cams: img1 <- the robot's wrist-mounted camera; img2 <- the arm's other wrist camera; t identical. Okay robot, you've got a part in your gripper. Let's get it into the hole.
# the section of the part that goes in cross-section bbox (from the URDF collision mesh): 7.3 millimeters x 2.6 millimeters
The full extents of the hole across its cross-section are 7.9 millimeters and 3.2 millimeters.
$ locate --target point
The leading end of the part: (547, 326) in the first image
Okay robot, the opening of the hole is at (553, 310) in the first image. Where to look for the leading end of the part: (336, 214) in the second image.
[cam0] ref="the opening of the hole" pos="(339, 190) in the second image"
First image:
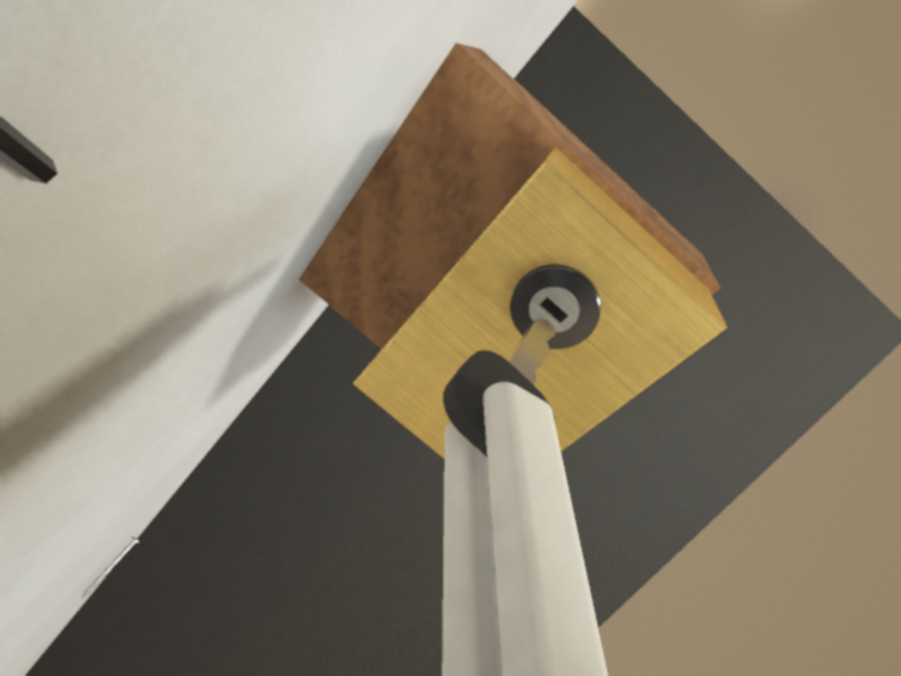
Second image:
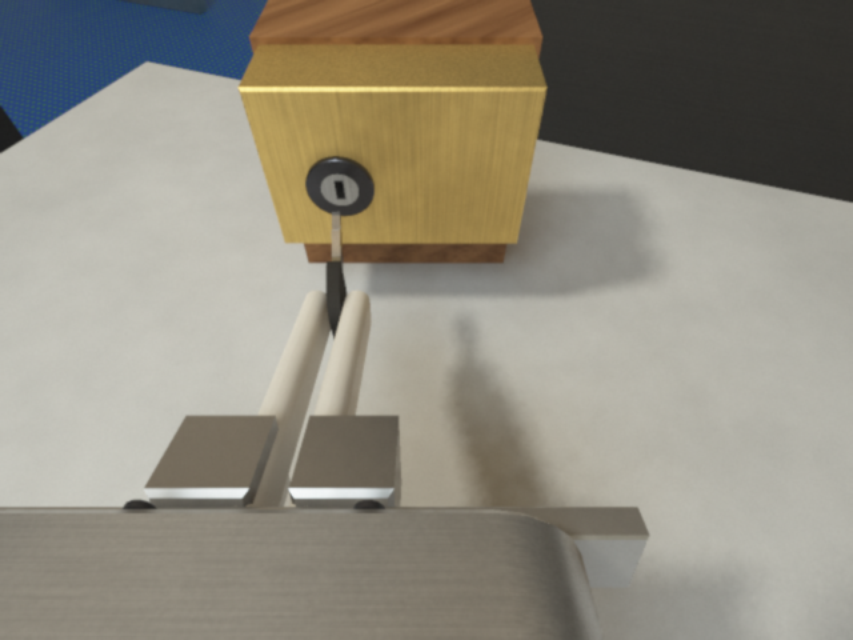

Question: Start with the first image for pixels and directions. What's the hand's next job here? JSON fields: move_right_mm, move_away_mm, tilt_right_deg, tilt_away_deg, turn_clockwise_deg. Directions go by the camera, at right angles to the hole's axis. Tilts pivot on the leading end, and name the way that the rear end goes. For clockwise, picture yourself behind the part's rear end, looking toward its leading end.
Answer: {"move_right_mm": 0.7, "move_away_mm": 0.4, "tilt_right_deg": 8, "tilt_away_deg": -3, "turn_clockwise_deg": 0}
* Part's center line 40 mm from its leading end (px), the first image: (496, 416)
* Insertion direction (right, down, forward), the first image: [0.26, -0.43, 0.87]
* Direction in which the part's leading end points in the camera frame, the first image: [0.39, -0.44, 0.81]
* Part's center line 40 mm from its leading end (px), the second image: (338, 310)
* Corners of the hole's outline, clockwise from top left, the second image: (333, 180), (343, 180), (345, 199), (336, 199)
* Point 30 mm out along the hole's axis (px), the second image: (329, 249)
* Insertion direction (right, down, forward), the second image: [0.00, -0.78, 0.62]
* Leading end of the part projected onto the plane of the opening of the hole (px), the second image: (340, 192)
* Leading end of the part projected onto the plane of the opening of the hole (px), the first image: (551, 308)
